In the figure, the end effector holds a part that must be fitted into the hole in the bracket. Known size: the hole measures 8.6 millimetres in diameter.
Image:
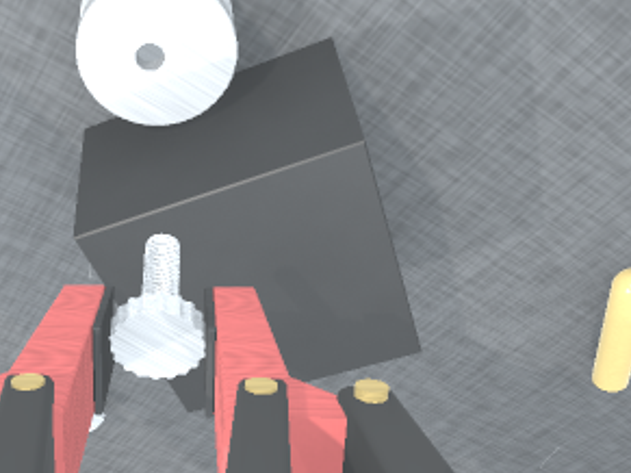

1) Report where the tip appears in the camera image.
(162, 246)

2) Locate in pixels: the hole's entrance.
(150, 57)

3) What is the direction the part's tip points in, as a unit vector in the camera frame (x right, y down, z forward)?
[0.02, -0.70, 0.72]

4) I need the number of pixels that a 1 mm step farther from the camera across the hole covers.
3.2

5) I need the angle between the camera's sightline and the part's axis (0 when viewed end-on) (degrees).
39

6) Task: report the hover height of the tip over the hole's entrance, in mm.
79.9

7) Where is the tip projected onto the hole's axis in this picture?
(149, 236)

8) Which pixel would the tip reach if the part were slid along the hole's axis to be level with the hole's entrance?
(160, 67)

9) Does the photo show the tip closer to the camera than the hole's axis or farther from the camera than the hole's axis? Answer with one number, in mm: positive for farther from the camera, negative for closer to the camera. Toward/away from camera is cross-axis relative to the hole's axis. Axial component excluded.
3.1
